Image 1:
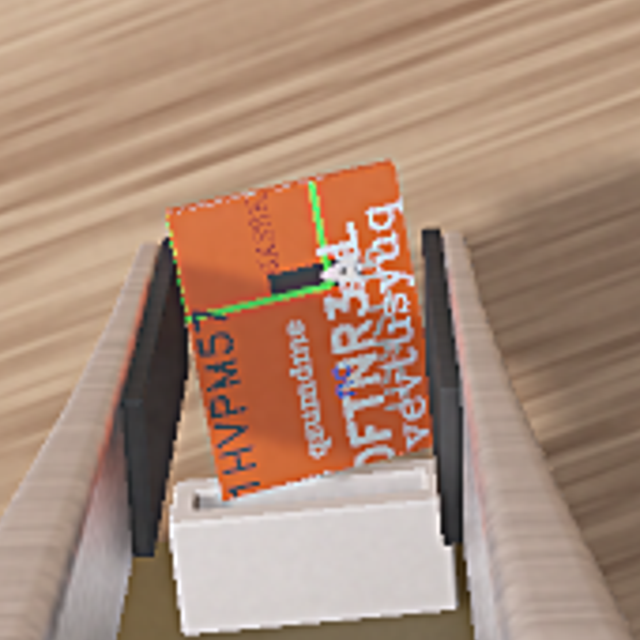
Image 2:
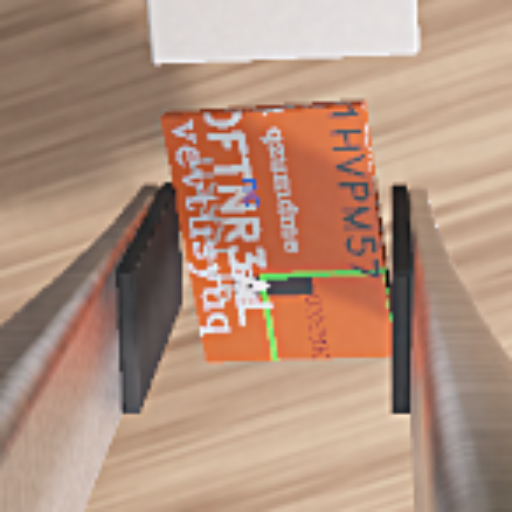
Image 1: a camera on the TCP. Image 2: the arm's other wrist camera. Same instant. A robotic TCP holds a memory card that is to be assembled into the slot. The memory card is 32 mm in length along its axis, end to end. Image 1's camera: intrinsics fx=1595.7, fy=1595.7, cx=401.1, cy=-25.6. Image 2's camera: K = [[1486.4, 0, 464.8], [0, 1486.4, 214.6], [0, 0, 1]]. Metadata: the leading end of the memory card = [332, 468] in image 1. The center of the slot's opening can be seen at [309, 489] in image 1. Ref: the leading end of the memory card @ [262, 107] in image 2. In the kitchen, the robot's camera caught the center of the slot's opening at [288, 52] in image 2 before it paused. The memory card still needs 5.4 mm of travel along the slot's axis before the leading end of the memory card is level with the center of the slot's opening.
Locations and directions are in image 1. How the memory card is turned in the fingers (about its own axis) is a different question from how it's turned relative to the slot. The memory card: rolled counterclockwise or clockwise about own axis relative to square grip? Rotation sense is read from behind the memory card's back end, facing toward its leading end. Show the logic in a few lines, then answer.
Across its leading end, its midline runs from [222, 497] to [440, 440]
Square in the fingers, that would run from [221, 487] to [443, 450]
So it's rolled about 11° counterclockwise
Final answer: counterclockwise

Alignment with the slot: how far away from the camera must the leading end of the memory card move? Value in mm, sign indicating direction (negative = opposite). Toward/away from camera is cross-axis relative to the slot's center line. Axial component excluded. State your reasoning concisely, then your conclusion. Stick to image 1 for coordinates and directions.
Image 1: leading end at [332, 468], slot at [309, 489]
Image 2: leading end at [262, 107], slot at [288, 52]
Let g be the gap along the axis, d the offset away from image 1's camera, and s the offset to the right in image 1
s ≈ 2.7 mm
In image 1 it looks 1.8 mm out along the axis: 0.84 g + 0.54 d = 1.8
In image 2 it looks 6.1 mm out along the axis: 0.98 g - 0.17 d - 0.03 s = 6.1
Solving: g = 5.4 mm, d = -5.1 mm
Final answer: 5.1

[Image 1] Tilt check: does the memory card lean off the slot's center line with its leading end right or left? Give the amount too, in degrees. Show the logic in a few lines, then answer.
Leading end at [332, 468]
30 mm back along its center line: [283, 204]
If it were straight, that would be at [306, 209]
The difference has a component of 21.5 px left
At about 9.77 px/mm, that's 21.5 / 9.77 = 2.2 mm
Its back end leans asin(2.2 / 30) = 4° that way, so its leading end points right
Final answer: right, 4 degrees

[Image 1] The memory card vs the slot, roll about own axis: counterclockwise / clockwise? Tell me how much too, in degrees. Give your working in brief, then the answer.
Across its leading end, its midline runs from [222, 497] to [440, 440]
Matched to the slot, that would run from [221, 487] to [443, 450]
So it's rolled about 11° counterclockwise
Final answer: counterclockwise, 11 degrees

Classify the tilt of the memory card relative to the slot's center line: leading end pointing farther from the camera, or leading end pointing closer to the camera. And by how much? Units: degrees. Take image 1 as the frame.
closer, 4 degrees

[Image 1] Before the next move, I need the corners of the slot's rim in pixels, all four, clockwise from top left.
[198, 491], [421, 471], [423, 487], [195, 508]

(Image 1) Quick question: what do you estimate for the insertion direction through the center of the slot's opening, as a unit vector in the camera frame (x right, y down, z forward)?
[0.08, 0.96, 0.26]

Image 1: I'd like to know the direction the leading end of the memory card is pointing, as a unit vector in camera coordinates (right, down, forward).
[0.16, 0.97, 0.19]

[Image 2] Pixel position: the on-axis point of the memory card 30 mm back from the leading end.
[299, 341]

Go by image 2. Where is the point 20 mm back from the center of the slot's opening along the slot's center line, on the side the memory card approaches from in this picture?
[298, 216]

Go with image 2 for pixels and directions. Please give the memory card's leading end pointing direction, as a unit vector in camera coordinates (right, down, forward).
[-0.10, -0.93, -0.36]

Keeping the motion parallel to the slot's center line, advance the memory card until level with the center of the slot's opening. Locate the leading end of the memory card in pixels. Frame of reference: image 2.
[258, 61]

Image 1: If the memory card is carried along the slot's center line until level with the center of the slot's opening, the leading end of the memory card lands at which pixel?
[336, 512]

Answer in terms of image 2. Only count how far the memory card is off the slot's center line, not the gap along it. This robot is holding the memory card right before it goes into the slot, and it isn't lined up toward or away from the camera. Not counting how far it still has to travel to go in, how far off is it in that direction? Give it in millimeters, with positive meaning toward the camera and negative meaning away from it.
+4.6 mm

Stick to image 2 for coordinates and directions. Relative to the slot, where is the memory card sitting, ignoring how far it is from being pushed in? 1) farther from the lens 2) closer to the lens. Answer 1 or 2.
2
